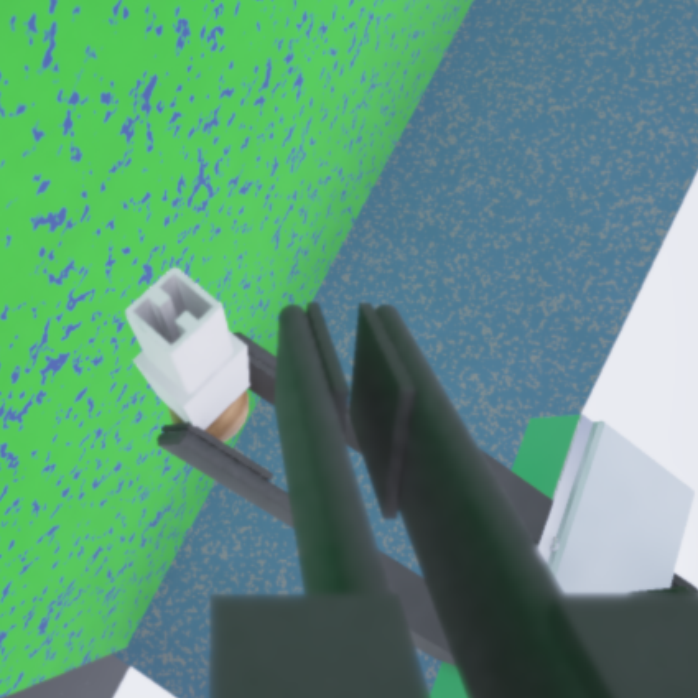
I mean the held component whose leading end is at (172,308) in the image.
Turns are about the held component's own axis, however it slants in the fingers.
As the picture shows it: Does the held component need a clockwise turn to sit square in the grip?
no
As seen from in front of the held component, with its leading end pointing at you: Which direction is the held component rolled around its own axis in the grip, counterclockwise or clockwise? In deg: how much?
18° clockwise
